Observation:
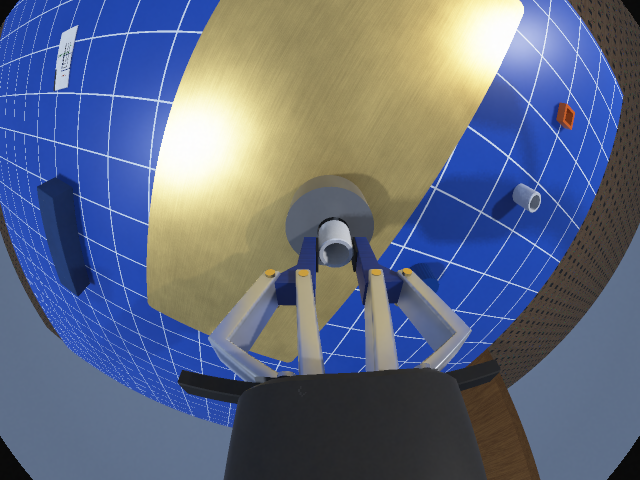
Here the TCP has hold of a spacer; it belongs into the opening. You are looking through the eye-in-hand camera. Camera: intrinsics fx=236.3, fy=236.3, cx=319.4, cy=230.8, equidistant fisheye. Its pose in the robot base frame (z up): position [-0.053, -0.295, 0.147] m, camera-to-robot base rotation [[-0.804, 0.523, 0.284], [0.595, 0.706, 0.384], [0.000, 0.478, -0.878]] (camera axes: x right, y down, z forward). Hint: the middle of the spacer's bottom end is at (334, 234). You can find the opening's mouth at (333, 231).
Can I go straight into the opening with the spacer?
Yes. It's lined up and straight, so slide it straight in.

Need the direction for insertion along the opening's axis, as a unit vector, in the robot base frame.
[0.00, 0.00, -1.00]

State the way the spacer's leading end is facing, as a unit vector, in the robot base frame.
[0.00, 0.00, -1.00]

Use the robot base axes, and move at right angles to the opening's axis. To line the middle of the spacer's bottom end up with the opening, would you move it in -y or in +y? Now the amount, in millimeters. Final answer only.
0 mm

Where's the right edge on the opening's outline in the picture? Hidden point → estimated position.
(349, 229)

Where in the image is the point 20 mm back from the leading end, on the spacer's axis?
(335, 251)

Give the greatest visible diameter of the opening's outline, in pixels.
32 px

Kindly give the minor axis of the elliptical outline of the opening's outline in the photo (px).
28 px

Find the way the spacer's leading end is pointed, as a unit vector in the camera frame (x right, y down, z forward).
[0.00, -0.48, 0.88]

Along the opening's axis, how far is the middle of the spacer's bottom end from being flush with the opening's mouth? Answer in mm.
4 mm

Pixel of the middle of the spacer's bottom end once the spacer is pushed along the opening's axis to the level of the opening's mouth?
(333, 231)

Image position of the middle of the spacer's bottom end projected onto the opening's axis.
(333, 234)
